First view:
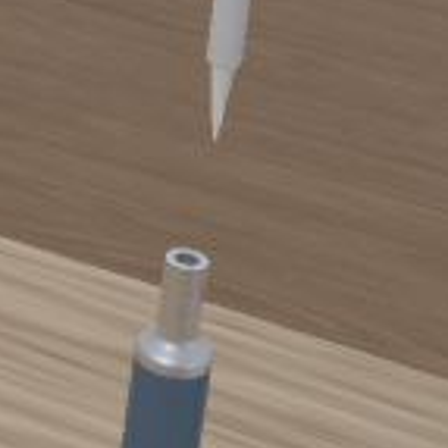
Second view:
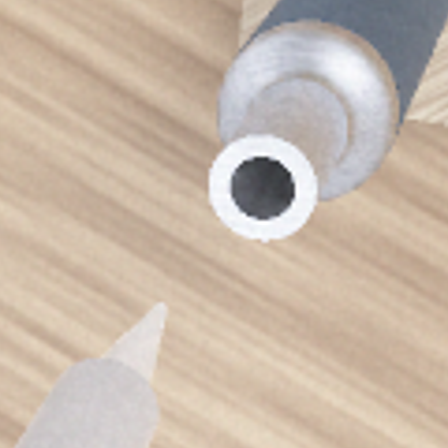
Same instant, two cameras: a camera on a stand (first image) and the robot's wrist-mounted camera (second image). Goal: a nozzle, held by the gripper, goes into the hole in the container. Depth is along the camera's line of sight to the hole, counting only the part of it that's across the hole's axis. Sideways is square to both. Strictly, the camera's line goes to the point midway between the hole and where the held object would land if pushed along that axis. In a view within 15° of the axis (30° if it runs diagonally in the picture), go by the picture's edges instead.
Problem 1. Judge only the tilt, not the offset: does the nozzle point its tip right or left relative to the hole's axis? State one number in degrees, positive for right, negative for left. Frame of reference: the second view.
-1

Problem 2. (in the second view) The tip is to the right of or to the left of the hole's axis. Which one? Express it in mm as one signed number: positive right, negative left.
-2.6

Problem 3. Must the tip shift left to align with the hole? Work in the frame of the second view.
No

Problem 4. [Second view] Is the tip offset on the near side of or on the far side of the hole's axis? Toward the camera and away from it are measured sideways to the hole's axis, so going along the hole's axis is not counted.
Far side
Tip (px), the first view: [214, 138]
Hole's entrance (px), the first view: [187, 259]
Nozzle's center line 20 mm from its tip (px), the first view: [222, 75]
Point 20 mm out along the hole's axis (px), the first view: [195, 199]
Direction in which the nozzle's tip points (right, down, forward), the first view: [-0.07, 0.96, 0.28]
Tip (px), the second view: [160, 308]
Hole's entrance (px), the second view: [262, 188]
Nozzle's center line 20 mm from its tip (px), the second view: [116, 387]
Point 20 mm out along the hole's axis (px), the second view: [228, 245]
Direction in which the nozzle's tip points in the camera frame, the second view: [0.26, -0.43, 0.86]
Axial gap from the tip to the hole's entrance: 39.9 mm
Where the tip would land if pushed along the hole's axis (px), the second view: [237, 186]
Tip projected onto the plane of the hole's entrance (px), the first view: [197, 259]
